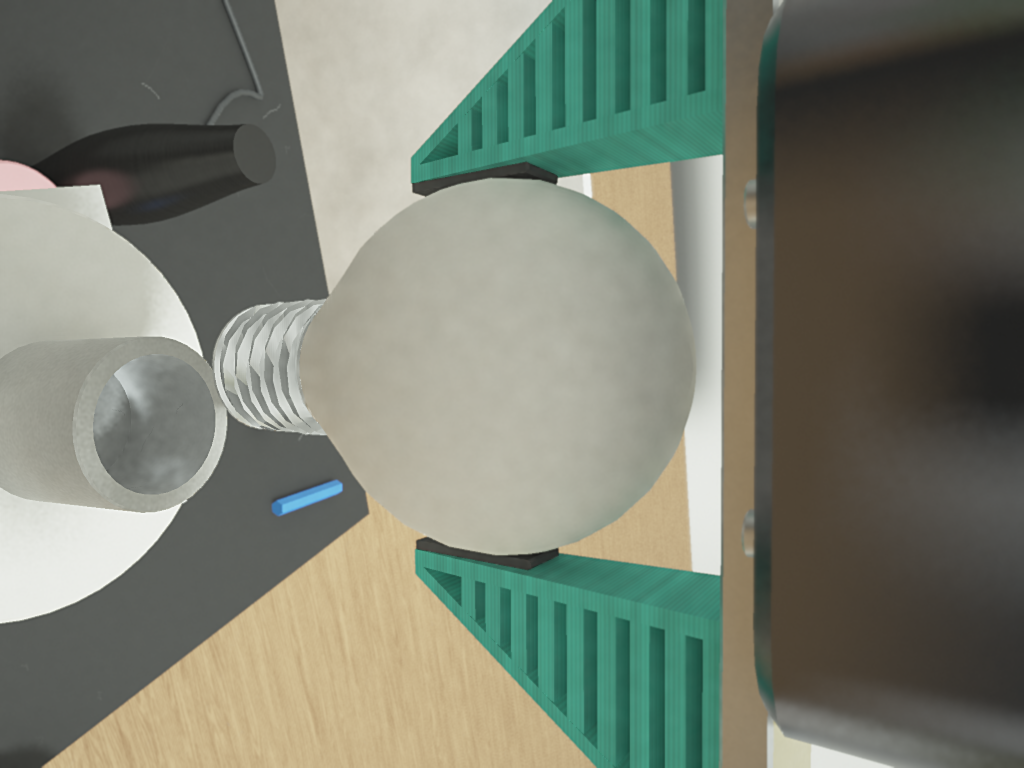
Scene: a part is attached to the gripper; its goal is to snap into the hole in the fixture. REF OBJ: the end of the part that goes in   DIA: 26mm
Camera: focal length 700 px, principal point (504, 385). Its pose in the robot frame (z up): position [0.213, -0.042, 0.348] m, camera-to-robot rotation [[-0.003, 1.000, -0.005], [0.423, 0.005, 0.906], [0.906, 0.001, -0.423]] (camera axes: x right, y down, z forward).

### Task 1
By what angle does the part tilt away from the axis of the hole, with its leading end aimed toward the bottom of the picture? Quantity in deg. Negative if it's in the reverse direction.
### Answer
-1
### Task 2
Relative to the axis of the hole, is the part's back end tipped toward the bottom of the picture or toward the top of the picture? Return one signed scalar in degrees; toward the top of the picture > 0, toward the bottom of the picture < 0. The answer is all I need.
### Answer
-1
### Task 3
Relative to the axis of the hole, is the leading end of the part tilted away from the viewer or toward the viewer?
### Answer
Away
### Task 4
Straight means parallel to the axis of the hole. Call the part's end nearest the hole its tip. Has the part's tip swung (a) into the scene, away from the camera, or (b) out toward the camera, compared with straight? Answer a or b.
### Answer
a
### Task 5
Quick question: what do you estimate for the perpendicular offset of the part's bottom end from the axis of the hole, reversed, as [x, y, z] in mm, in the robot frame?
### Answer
[11.2, -14.8, 0.0]
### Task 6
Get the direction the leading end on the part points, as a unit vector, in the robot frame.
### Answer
[-0.02, 0.16, -0.99]
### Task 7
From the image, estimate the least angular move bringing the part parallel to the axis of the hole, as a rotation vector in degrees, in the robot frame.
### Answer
[-9, -1, 0]
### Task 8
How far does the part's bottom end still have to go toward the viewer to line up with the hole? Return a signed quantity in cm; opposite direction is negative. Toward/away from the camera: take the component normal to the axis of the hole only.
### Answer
1.46
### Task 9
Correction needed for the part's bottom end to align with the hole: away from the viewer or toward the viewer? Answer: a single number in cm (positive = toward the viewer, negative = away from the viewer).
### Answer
1.46
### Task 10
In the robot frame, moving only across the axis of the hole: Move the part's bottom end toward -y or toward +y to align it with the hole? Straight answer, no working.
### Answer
-y
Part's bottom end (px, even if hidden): (265, 367)
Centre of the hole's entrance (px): (159, 424)
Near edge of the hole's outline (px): (93, 426)
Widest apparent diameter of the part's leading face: 115 px
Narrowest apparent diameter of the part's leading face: 97 px
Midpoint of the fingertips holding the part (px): (430, 367)
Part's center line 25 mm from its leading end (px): (352, 367)
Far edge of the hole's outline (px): (215, 422)
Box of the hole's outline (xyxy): [93, 354, 215, 494]
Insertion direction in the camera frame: [-0.91, 0.00, 0.42]
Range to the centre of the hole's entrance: 15.0 cm
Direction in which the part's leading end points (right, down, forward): [-0.83, -0.02, 0.56]
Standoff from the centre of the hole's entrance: 1.24 cm
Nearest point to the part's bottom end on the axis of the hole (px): (206, 425)
